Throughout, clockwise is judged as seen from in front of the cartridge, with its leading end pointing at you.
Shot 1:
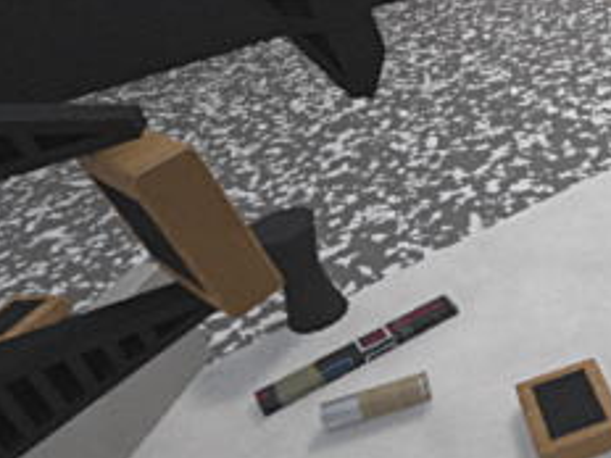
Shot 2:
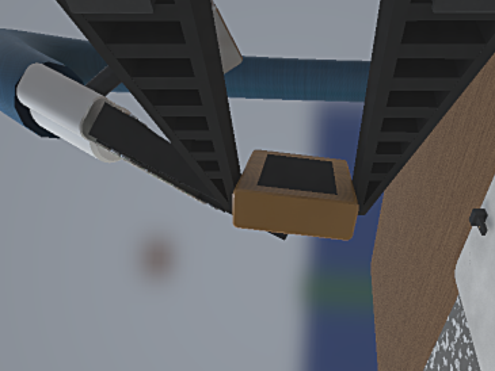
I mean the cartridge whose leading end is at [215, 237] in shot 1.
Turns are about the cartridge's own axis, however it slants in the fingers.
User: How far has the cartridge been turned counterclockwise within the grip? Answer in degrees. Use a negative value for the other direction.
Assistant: 6
